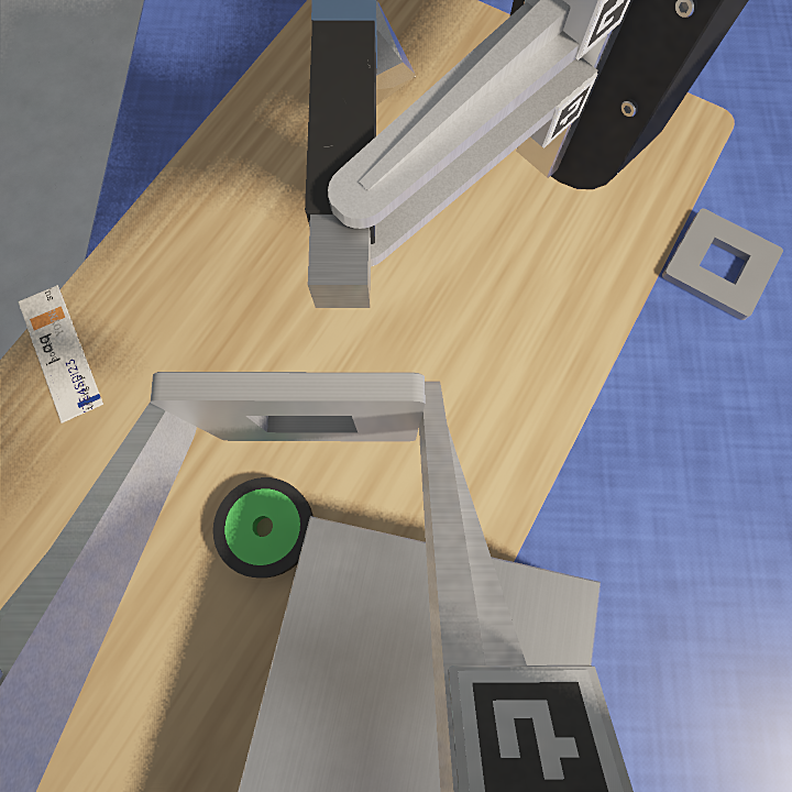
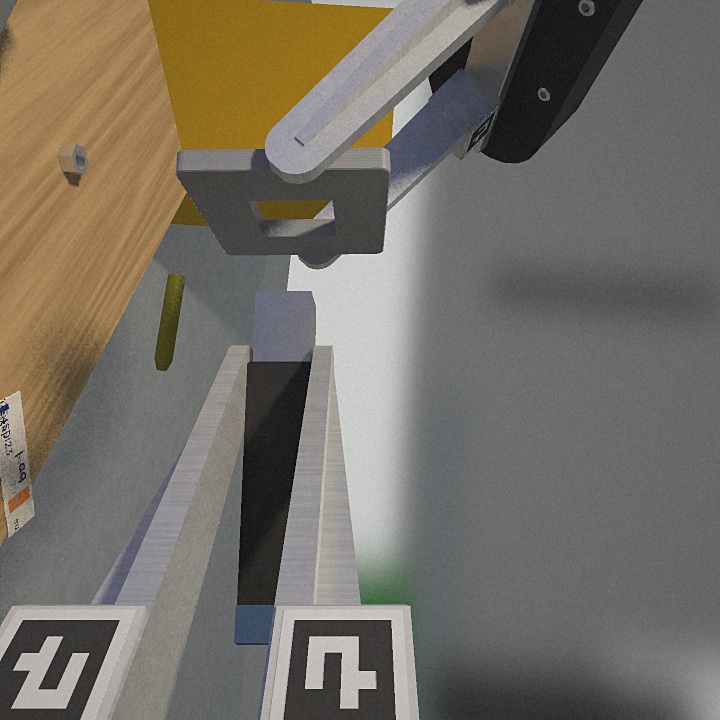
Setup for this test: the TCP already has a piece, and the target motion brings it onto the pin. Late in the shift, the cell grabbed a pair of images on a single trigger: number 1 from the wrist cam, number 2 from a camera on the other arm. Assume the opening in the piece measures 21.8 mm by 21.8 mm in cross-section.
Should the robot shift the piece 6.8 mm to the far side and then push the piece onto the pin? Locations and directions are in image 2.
No. That move goes the wrong way. Shift the piece 6.8 mm to the near side. Then slide it straight on.

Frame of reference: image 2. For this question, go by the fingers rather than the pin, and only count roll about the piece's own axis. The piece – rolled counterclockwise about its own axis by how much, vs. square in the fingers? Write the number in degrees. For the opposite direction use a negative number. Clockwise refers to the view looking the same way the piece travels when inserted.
0
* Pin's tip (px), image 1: [340, 297]
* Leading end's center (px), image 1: [307, 400]
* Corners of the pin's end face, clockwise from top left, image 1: [307, 285], [367, 285], [370, 307], [315, 307]
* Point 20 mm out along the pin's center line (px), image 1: [338, 378]
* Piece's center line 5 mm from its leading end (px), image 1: [306, 422]
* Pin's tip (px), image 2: [287, 299]
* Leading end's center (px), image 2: [295, 219]
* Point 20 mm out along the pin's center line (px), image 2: [289, 226]
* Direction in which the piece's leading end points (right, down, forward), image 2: [0.01, 0.98, -0.20]
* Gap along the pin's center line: 25.3 mm
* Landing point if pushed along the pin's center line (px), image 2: [293, 307]
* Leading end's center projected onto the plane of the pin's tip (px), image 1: [310, 296]
